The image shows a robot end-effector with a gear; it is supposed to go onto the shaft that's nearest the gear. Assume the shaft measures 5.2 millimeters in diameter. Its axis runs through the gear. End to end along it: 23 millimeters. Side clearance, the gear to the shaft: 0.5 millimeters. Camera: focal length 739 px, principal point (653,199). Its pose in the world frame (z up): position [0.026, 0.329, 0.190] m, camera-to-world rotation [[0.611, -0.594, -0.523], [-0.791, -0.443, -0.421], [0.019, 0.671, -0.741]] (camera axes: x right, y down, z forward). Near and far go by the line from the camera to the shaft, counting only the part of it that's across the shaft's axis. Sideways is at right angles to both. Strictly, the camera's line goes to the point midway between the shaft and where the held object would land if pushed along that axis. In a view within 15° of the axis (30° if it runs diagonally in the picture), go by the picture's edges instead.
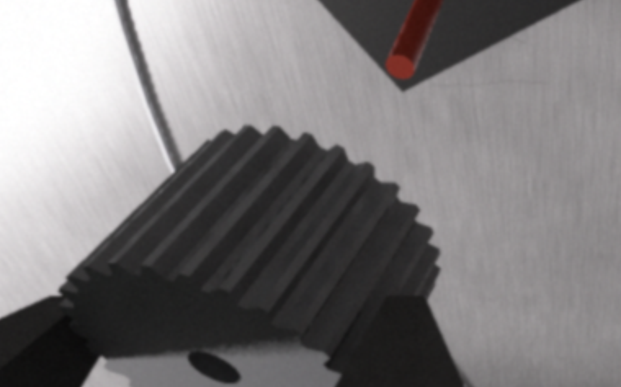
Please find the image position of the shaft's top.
(400,67)

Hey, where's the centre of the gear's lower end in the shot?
(318,227)

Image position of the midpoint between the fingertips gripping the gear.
(249,311)

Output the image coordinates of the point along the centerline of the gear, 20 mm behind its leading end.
(231,344)

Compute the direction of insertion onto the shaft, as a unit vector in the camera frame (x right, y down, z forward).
[-0.02, -0.67, 0.74]

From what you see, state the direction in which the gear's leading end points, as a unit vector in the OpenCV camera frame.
[0.19, -0.66, 0.72]

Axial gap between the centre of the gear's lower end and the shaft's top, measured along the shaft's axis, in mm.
46 mm

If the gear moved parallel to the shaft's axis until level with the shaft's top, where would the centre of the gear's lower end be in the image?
(398,51)

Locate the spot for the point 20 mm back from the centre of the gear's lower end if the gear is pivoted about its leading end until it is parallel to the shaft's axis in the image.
(264,346)

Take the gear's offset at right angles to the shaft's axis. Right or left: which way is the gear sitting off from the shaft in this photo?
left

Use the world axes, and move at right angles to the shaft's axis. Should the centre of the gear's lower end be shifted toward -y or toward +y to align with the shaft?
-y

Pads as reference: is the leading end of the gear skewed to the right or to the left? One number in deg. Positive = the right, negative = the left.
11

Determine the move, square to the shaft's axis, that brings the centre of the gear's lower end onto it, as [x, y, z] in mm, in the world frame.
[-2.9, -1.6, 0.0]

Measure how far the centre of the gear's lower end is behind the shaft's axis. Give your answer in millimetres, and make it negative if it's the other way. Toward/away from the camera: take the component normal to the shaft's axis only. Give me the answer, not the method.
-3

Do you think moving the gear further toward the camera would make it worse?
Yes

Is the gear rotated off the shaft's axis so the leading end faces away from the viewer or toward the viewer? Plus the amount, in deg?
toward, 7°

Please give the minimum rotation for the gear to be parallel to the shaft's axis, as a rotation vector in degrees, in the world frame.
[9, 8, 0]

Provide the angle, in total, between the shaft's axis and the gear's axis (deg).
12°
